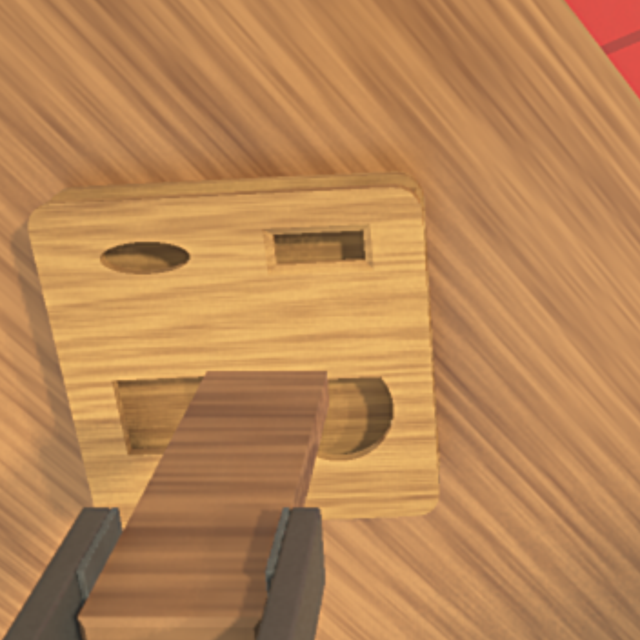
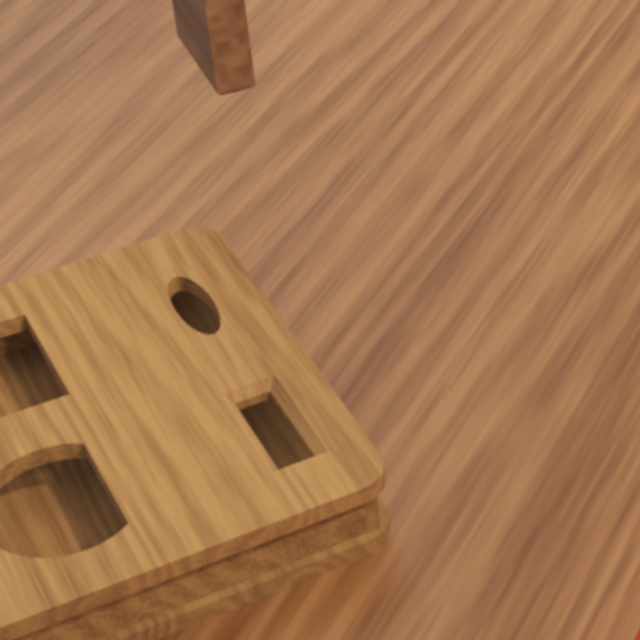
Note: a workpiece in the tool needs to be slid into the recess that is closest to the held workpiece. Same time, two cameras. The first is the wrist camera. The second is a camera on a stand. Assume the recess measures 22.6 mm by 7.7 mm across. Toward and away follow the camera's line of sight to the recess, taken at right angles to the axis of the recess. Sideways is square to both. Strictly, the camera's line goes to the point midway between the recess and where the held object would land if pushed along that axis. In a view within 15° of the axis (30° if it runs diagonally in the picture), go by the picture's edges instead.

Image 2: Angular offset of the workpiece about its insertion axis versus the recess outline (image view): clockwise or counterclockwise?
clockwise

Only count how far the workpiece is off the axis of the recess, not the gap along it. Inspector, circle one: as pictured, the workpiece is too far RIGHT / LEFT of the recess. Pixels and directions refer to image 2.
Left
